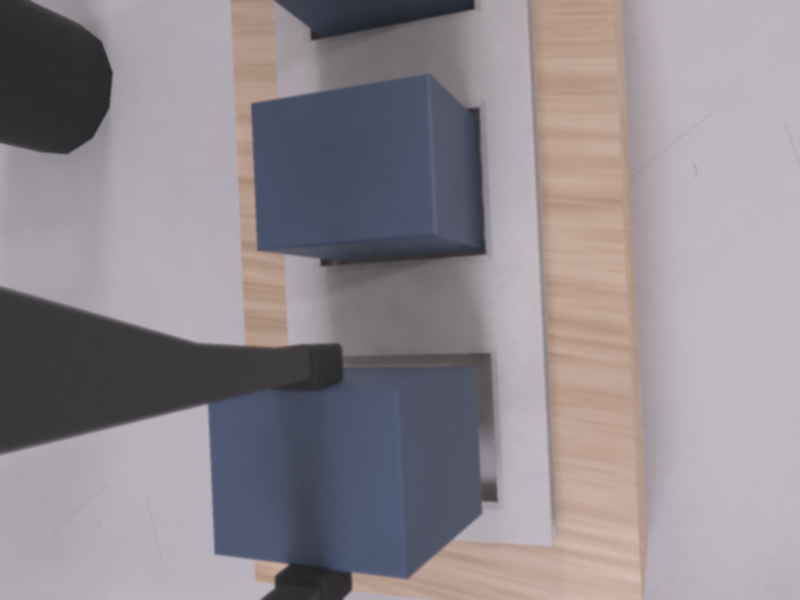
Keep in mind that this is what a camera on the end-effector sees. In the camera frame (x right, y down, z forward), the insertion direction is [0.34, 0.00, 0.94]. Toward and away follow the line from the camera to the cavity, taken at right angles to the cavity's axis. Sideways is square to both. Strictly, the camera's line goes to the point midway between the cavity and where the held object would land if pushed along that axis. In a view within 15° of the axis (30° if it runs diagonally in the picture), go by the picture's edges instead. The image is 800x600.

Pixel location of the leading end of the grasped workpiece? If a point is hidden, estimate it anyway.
(396, 436)
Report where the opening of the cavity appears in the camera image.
(406, 426)
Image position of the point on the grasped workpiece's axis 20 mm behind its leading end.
(362, 450)
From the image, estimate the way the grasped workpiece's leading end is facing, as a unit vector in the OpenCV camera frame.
[0.42, -0.01, 0.91]
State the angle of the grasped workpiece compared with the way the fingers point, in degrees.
7.1
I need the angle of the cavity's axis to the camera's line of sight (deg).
22.2
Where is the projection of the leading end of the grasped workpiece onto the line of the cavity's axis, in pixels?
(388, 435)
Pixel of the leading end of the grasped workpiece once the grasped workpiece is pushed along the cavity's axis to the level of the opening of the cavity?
(413, 427)
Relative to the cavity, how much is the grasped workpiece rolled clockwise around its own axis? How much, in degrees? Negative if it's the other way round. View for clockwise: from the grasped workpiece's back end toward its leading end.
0.0
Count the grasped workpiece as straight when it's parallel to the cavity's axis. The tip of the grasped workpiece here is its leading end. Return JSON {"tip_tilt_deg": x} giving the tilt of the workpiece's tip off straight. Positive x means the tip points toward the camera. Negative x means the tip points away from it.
{"tip_tilt_deg": 4.5}
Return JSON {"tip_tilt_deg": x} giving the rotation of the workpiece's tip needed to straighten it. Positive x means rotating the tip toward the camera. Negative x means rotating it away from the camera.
{"tip_tilt_deg": -4.5}
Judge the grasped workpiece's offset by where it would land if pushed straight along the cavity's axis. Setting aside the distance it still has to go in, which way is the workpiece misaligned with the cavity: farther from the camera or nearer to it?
Nearer
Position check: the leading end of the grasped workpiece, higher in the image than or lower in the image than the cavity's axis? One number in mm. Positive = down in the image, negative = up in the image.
1
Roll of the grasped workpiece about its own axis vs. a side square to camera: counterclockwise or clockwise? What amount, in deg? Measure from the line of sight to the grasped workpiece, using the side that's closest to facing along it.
22.2° clockwise
